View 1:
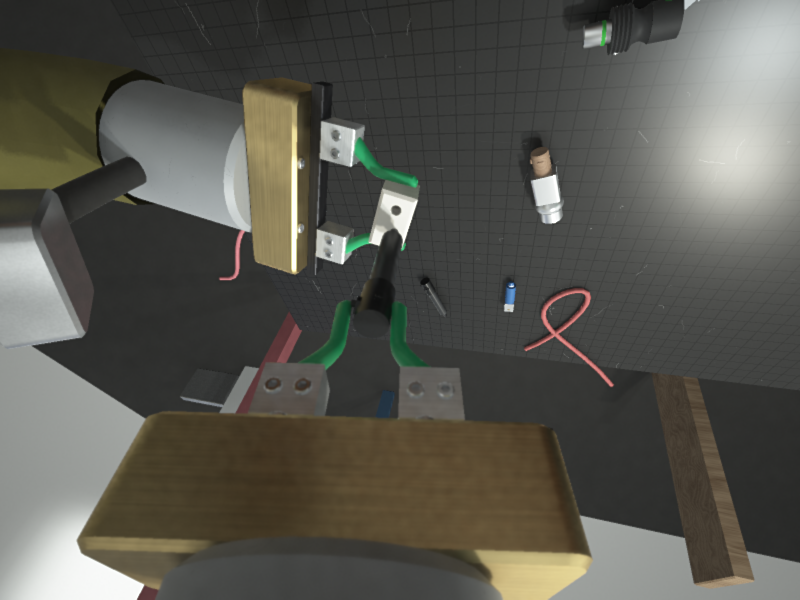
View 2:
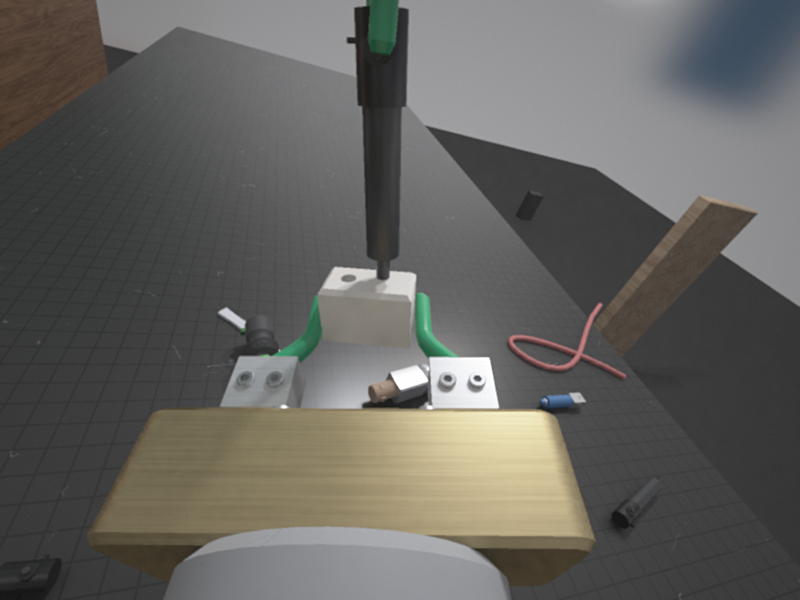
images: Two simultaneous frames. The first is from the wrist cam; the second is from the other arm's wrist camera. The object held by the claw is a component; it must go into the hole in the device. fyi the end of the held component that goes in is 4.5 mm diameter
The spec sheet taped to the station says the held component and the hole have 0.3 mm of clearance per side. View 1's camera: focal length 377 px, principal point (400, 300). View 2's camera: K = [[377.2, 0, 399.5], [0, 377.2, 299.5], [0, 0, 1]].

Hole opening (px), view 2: (348, 278)
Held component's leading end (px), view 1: (394, 232)
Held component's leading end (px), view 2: (383, 277)
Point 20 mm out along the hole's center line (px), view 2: (344, 220)
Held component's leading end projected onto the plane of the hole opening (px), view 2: (383, 277)
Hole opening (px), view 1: (395, 210)
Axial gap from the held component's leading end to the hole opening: 0.1 mm
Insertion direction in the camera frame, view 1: [0.10, -0.59, 0.80]
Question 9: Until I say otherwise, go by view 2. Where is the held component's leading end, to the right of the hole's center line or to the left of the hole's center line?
Right
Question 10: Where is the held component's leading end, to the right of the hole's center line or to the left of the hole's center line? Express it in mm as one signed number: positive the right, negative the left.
11.4
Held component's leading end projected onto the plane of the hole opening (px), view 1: (394, 232)
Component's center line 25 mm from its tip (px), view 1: (387, 257)
